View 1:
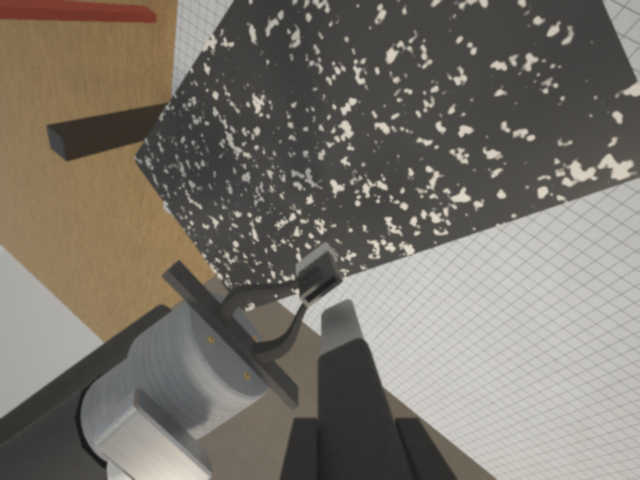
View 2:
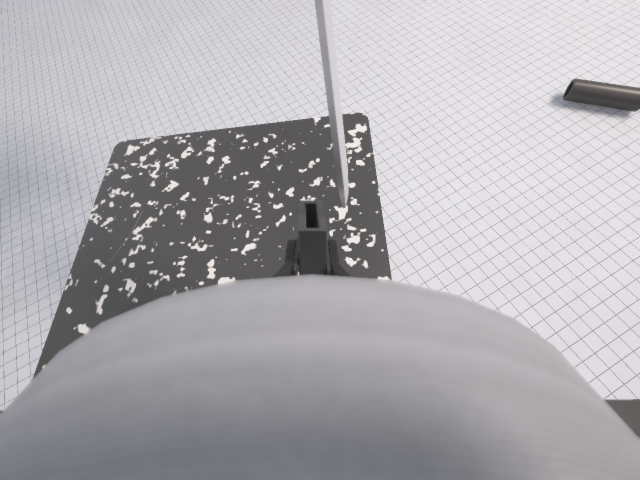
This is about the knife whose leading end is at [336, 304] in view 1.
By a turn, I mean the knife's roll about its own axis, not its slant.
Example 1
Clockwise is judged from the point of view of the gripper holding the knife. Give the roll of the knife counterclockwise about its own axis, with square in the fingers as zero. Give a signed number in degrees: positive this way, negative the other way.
27
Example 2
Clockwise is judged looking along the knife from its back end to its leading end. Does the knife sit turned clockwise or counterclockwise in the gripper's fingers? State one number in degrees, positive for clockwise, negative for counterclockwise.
-27
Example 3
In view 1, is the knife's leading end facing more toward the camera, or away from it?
away
